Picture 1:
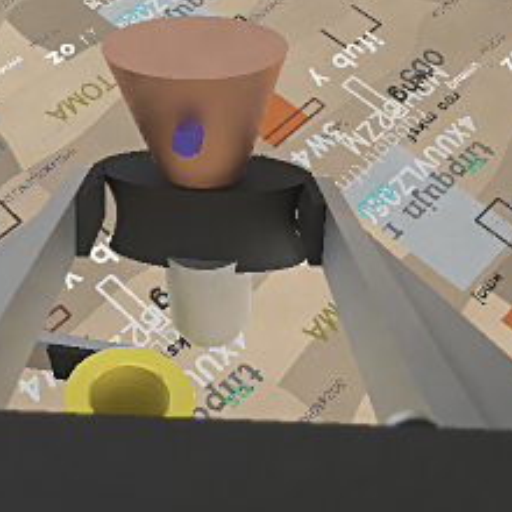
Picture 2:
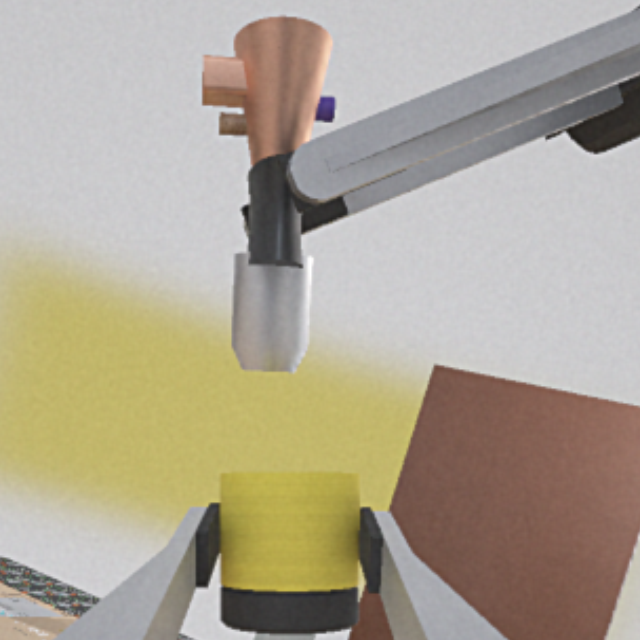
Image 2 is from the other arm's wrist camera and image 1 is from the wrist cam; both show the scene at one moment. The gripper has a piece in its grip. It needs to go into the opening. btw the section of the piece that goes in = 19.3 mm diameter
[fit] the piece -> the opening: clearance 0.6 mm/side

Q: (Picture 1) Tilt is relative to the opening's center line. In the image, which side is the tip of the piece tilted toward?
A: Right

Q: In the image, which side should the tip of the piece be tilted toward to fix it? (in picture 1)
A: Left

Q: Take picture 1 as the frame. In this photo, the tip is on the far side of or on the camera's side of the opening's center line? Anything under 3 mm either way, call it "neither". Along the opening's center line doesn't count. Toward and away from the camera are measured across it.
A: neither

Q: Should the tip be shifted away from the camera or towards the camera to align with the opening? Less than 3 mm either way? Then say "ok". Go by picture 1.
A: ok

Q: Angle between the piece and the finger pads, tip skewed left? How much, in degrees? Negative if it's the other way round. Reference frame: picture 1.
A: -4.8
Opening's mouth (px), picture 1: (130, 395)
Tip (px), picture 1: (211, 327)
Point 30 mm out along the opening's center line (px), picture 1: (138, 312)
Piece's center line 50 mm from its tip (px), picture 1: (200, 156)
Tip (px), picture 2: (268, 371)
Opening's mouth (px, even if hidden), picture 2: (289, 473)
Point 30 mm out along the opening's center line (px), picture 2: (290, 344)
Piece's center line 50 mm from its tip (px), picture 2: (277, 159)
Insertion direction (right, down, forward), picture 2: [0.00, 1.00, 0.04]
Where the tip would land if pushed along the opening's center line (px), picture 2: (268, 475)
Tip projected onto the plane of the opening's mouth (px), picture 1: (199, 397)

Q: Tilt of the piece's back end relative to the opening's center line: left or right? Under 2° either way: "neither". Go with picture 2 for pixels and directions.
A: Right
